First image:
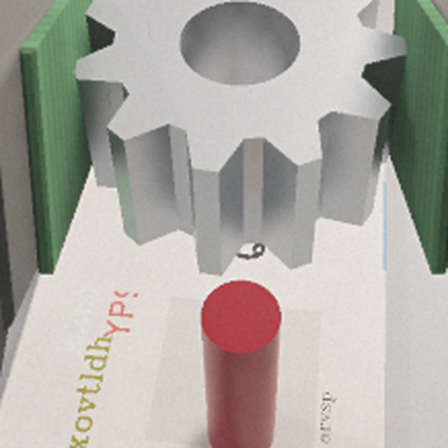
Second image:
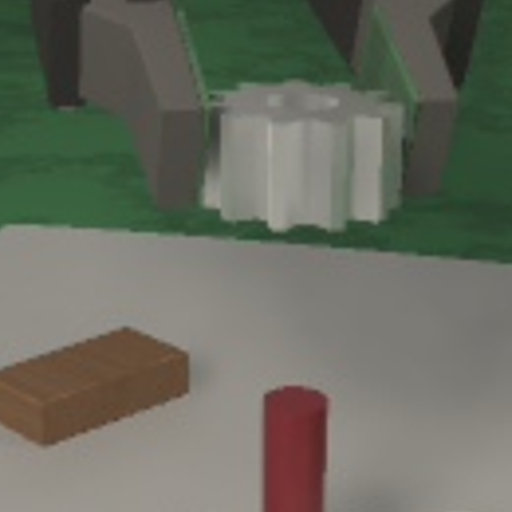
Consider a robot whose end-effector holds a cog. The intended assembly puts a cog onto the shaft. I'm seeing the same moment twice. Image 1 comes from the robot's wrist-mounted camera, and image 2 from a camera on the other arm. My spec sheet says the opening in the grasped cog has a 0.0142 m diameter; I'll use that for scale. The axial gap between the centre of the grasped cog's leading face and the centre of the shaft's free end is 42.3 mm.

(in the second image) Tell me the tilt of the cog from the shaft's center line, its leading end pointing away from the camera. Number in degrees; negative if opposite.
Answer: -0.1
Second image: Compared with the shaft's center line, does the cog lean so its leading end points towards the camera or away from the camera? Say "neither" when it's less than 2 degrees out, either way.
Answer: neither
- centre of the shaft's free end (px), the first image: (240, 315)
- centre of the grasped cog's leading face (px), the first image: (240, 149)
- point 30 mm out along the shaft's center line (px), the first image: (240, 207)
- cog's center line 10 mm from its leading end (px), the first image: (240, 98)
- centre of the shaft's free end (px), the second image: (295, 399)
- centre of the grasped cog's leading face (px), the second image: (300, 200)
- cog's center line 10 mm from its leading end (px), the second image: (300, 150)
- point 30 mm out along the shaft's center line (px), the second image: (298, 260)
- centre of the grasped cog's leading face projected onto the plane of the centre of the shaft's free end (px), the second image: (296, 400)
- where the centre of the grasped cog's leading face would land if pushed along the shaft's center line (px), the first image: (240, 313)
